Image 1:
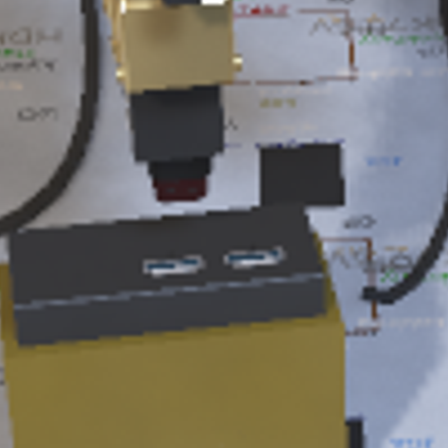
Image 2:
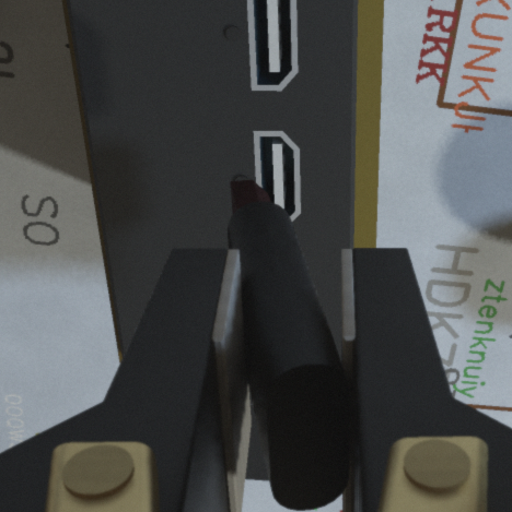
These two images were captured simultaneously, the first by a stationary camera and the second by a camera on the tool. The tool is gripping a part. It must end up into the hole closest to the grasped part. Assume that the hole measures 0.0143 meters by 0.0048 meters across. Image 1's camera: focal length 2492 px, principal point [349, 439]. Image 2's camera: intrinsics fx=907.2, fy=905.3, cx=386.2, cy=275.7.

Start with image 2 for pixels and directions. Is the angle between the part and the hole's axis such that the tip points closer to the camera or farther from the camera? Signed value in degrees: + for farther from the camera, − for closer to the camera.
+3

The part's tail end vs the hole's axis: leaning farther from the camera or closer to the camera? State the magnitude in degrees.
closer, 3 degrees

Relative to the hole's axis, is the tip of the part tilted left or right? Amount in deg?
left, 11 degrees

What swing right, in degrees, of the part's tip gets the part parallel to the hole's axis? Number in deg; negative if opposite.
+11

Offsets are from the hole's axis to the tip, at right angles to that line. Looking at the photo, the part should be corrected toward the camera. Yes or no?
No

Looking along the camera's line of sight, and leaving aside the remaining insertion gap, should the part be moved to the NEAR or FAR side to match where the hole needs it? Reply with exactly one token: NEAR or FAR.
FAR
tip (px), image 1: [181, 196]
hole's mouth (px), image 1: [173, 266]
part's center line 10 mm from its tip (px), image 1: [180, 168]
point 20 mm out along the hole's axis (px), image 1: [168, 202]
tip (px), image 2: [251, 229]
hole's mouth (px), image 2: [278, 181]
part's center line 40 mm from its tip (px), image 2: [308, 439]
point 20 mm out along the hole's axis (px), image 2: [270, 252]
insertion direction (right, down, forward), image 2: [-0.05, -0.54, 0.84]
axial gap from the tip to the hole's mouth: 20 mm
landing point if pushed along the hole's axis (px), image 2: [261, 159]
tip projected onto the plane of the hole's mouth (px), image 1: [185, 261]

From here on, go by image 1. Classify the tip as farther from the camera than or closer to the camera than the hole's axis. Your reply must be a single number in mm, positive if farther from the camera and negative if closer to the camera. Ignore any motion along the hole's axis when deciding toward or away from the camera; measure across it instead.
+2
